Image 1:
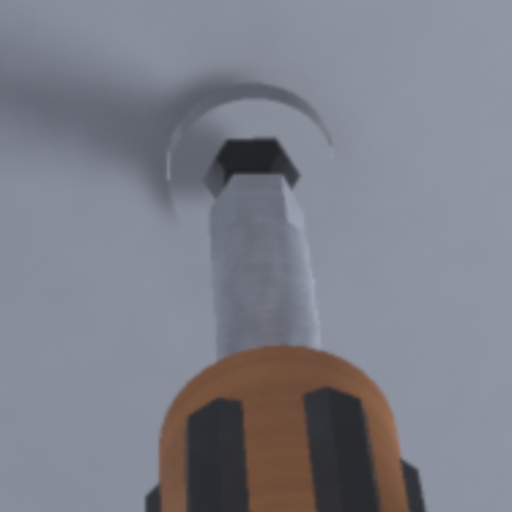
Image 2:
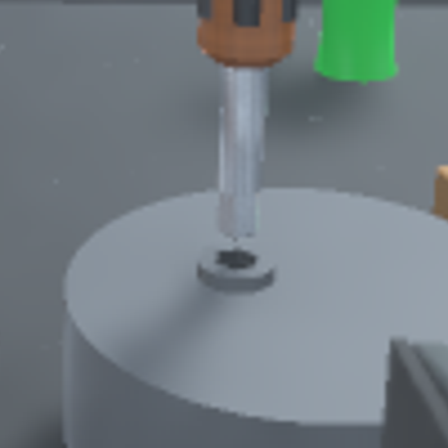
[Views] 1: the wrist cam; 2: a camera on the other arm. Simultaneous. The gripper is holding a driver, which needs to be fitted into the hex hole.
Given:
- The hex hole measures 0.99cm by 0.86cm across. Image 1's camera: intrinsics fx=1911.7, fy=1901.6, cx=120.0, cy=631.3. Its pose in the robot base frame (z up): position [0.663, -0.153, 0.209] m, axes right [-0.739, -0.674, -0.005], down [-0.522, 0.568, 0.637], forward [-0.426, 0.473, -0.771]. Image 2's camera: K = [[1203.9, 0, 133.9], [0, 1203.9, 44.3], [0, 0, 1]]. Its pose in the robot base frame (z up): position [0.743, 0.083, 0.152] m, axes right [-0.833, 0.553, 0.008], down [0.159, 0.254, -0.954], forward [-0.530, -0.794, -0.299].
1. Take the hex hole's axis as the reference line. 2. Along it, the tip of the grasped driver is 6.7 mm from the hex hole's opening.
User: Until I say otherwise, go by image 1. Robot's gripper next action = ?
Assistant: Turn the driver 3° anticlockwise, as seen from its rear end. Then guide it straight in.
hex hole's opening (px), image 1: [251, 178]
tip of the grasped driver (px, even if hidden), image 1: [255, 209]
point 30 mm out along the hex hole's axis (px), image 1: [267, 330]
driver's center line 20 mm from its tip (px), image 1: [265, 313]
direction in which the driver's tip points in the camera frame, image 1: [0.01, -0.64, 0.77]
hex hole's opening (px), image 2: [236, 259]
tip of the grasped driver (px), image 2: [237, 230]
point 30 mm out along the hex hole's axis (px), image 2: [241, 127]
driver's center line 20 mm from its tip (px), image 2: [241, 143]
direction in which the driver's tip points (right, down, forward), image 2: [-0.01, 0.95, 0.31]
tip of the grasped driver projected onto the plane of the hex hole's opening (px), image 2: [236, 259]
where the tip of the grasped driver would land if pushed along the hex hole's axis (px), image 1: [252, 178]
